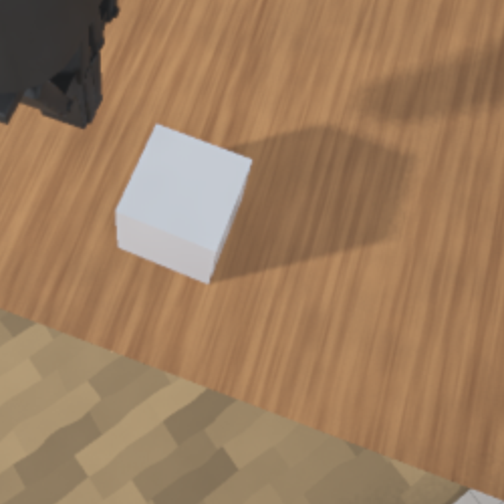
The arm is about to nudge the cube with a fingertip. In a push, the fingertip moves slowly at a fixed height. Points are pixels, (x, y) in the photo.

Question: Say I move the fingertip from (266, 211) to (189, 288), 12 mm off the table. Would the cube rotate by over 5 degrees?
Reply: Yes
